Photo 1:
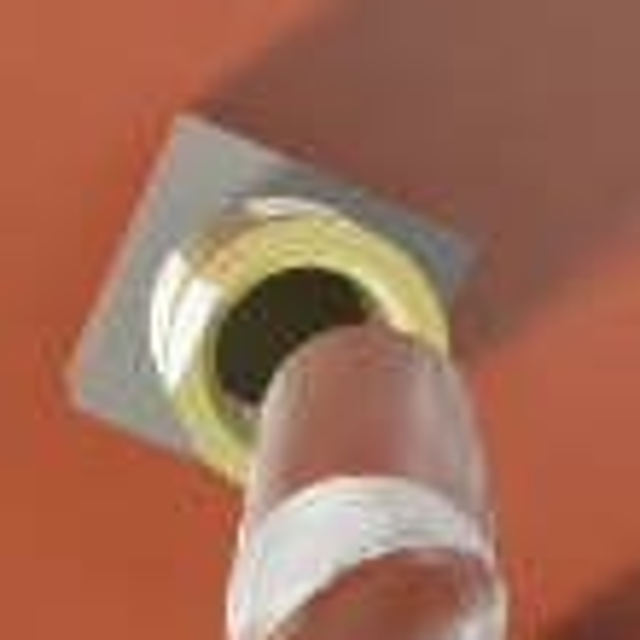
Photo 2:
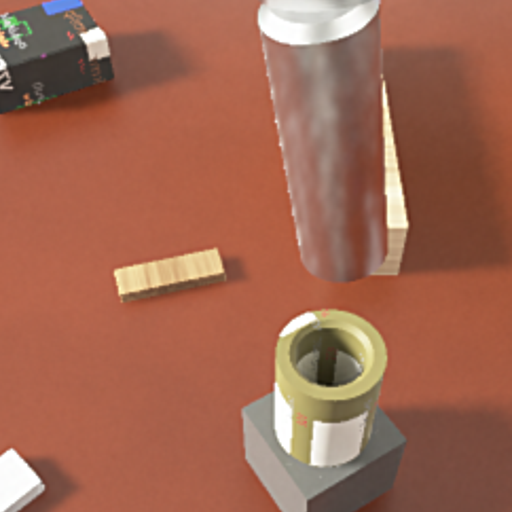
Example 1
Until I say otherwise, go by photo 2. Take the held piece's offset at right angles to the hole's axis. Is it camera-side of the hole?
Yes.
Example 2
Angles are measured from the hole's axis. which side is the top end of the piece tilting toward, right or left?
left
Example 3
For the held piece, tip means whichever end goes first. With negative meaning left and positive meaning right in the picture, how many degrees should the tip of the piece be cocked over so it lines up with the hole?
-9°
